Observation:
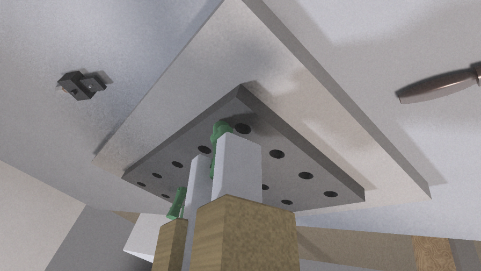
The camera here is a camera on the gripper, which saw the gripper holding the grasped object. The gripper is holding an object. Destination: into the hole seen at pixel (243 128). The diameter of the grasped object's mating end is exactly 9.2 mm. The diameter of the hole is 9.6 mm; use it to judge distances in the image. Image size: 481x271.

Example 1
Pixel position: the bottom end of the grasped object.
(221, 127)
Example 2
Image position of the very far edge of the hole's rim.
(241, 133)
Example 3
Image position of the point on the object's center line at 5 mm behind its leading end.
(221, 132)
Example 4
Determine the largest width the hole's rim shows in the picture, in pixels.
17 px
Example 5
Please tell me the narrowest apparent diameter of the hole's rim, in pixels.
10 px
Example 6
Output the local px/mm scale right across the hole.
1.8
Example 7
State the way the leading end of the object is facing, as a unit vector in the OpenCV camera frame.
[-0.09, -0.60, 0.79]
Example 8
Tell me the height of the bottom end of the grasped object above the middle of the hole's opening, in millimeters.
1.9 mm
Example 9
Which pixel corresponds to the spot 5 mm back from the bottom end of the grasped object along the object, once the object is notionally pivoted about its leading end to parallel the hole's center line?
(218, 134)
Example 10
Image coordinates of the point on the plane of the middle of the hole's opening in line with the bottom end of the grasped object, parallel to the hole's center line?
(222, 124)
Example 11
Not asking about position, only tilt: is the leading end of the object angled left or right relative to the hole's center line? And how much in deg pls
Left, 13.6°
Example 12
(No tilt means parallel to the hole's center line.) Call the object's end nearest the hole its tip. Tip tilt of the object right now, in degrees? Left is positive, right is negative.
+13.6°
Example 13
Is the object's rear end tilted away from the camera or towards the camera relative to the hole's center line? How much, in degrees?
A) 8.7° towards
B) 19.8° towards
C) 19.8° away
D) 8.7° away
B
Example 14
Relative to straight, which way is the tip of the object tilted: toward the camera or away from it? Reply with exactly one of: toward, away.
away
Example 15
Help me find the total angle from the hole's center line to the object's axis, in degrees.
23.9°
